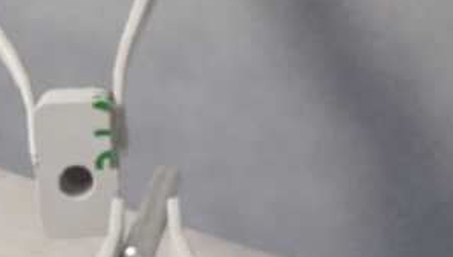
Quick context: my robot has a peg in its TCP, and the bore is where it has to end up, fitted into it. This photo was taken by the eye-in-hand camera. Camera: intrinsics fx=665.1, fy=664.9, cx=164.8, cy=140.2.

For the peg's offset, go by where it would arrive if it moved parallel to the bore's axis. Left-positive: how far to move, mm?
27 mm
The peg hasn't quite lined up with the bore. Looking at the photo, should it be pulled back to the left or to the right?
It should be pulled back to the left.
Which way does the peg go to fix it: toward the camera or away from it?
Away from the camera, 2 mm.
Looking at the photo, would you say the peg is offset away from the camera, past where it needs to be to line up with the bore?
No
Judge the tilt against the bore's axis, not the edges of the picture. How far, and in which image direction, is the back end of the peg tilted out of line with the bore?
14° to the left
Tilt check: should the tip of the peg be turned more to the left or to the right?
left
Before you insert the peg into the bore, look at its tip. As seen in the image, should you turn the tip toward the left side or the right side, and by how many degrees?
The left side, 14 degrees
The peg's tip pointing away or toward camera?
toward
